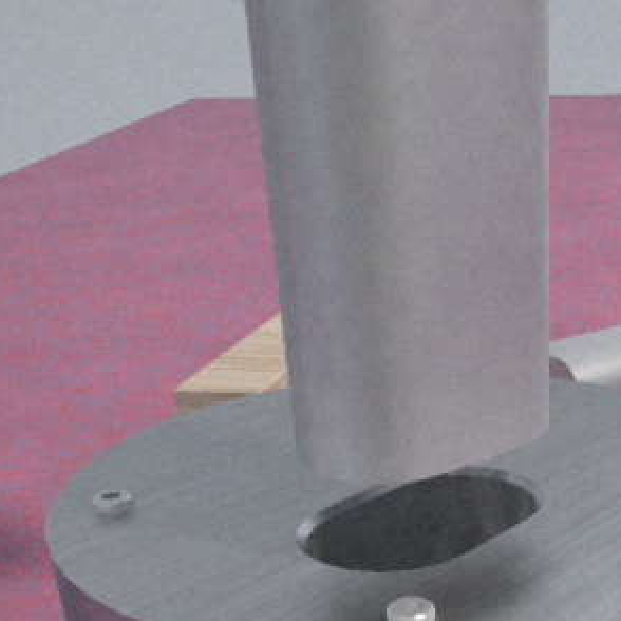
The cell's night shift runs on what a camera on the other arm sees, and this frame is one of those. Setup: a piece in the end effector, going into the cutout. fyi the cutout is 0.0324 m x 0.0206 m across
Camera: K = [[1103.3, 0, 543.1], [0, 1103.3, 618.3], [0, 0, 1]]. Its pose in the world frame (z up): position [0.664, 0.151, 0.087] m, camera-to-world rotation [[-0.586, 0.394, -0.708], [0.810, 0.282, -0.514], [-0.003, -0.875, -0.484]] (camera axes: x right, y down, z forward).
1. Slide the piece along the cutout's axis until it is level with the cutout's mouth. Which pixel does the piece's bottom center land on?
(432, 519)
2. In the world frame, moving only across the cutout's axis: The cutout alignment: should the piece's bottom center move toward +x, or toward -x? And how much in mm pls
0.9 mm -x
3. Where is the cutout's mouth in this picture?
(425, 513)
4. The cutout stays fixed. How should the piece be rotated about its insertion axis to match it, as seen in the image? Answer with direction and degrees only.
counterclockwise 8 degrees
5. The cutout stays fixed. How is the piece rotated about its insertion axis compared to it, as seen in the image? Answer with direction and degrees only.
clockwise 8 degrees
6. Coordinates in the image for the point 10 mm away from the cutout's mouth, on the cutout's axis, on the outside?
(420, 436)
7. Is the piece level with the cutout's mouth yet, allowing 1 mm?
No
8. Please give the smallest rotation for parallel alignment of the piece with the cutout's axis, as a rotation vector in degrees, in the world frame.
[0, 0, 0]
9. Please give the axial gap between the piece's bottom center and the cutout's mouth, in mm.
10.5
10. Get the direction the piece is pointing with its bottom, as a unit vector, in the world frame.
[0.00, 0.00, -1.00]
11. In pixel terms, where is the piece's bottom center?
(427, 436)
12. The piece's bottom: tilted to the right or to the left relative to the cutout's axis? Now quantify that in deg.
0 degrees
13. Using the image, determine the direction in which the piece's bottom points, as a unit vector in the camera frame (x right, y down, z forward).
[0.00, 0.87, 0.49]
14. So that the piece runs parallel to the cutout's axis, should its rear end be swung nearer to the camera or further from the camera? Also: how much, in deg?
0 degrees
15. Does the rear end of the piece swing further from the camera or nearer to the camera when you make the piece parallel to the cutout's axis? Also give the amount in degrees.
0 degrees
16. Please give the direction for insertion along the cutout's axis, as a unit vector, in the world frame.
[0.00, 0.00, -1.00]
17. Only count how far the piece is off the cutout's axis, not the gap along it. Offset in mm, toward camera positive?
1.9 mm
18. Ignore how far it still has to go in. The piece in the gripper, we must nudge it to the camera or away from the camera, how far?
Away from the camera, 1.9 mm.
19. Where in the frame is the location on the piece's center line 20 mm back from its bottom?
(417, 260)
